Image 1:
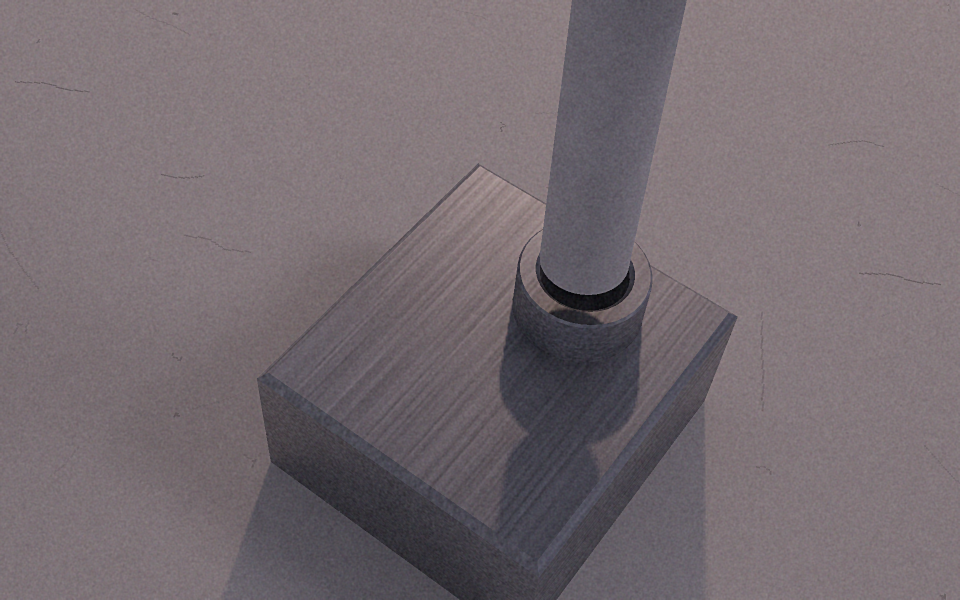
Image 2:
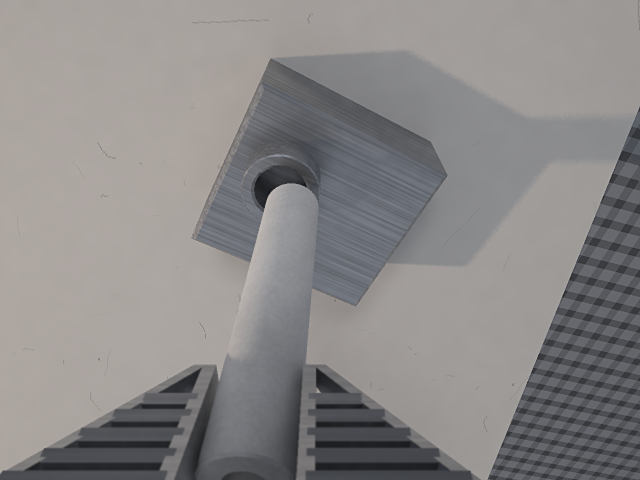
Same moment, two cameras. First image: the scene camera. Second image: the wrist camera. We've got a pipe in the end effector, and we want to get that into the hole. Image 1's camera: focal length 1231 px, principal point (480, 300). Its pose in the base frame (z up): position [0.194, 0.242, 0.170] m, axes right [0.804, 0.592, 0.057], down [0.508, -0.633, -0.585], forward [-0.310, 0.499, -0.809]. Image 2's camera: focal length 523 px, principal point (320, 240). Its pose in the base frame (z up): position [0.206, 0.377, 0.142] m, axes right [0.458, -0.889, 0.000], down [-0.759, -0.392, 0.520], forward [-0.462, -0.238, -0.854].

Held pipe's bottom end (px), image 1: (584, 259)
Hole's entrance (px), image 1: (585, 271)
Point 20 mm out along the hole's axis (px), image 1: (601, 192)
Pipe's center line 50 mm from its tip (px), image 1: (627, 7)
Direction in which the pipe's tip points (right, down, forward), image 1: [-0.04, 0.62, 0.79]
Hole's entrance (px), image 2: (280, 192)
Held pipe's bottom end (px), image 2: (292, 207)
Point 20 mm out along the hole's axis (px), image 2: (275, 227)
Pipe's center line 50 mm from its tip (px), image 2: (270, 334)
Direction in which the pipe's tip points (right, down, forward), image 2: [0.04, -0.54, 0.84]
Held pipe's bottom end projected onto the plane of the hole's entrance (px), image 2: (293, 194)
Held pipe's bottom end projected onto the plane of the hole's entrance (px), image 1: (578, 287)

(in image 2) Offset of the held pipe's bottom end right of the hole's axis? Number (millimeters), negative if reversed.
4

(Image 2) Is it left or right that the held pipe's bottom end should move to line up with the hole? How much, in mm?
Left, 4 mm

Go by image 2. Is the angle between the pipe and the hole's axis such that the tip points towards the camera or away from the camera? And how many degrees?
Towards, 1°

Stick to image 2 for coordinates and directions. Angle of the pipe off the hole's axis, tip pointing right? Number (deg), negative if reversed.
2

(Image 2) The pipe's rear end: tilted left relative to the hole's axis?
Yes
